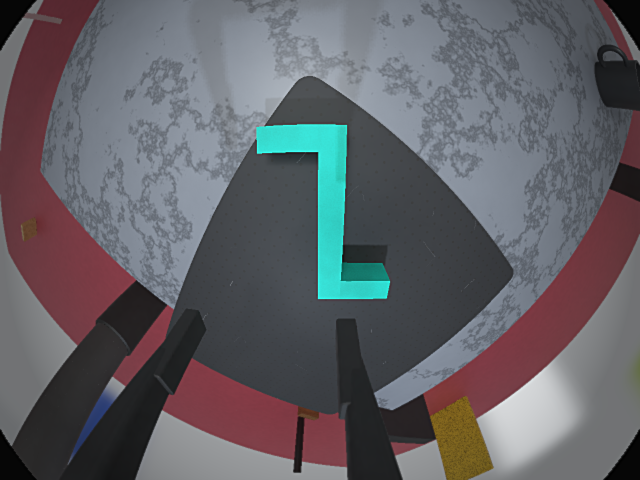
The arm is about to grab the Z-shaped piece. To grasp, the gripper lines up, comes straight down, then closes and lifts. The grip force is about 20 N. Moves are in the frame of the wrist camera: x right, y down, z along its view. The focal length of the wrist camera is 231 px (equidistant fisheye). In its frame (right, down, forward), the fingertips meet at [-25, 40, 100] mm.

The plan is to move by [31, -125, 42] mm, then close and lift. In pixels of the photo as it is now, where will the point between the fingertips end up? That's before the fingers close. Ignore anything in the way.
[327, 115]

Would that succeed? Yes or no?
No
